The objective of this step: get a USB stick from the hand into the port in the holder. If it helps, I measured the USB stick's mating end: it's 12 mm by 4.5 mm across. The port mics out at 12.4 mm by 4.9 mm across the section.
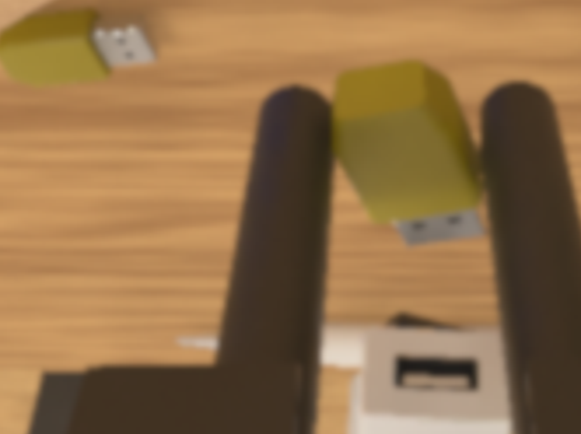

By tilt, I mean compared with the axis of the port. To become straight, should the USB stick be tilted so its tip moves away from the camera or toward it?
It should be tilted so its tip moves toward the camera.
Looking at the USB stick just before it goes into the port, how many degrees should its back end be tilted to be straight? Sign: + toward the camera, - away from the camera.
-11°
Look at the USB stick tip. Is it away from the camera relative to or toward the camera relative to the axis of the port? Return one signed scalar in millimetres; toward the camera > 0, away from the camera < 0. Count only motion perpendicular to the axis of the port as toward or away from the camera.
-9.8
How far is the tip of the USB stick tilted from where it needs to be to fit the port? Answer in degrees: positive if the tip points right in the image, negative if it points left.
+17°
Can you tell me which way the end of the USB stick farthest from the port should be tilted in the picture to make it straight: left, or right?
Right
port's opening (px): [436, 372]
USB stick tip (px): [445, 227]
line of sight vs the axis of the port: 32 degrees
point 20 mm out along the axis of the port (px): [445, 290]
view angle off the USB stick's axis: 31 degrees
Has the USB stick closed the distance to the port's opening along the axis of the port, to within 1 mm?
no
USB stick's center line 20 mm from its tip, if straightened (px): [455, 135]
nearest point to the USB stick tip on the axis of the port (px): [446, 286]
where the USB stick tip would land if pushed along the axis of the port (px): [435, 313]
